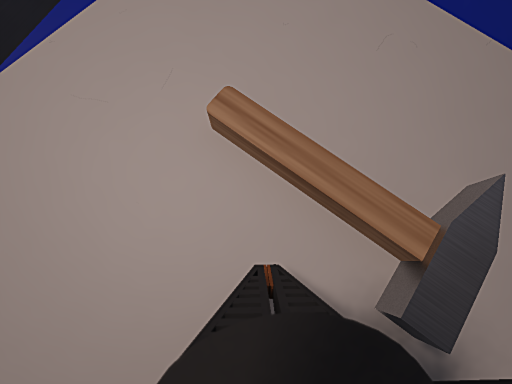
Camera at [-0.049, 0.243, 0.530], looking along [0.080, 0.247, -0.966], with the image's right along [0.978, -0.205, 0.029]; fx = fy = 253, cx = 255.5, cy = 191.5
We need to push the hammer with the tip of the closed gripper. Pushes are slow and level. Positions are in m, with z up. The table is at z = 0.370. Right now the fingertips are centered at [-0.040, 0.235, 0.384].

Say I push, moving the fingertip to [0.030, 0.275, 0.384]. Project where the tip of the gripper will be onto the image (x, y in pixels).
[363, 178]

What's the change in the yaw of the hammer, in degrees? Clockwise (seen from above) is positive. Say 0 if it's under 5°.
25
